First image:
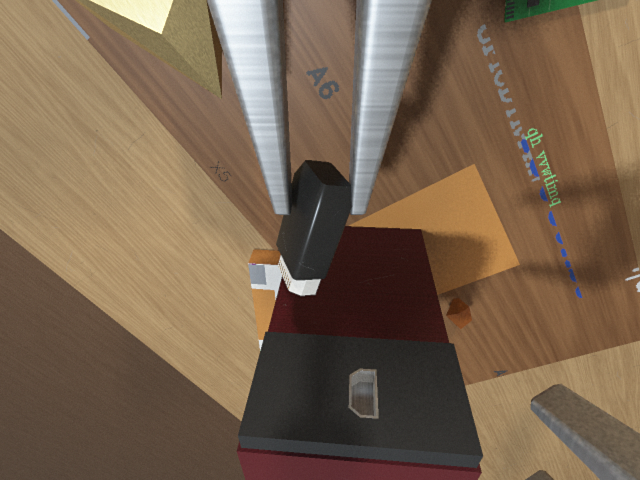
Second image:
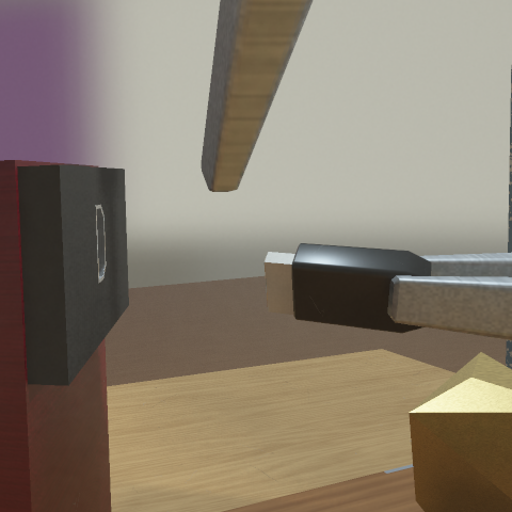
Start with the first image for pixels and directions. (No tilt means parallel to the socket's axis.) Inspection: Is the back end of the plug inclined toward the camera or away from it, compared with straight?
The back end is inclined 3° away from the camera.

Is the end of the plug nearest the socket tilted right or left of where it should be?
left

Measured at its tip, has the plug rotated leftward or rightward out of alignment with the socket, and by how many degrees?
Leftward, 16°

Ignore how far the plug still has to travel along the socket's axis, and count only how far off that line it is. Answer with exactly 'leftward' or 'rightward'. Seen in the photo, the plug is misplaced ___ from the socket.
leftward

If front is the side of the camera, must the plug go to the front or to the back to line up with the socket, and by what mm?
To the front, 17 mm.

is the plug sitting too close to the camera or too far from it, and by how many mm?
too far from the camera, 17 mm

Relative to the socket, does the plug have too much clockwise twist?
No.
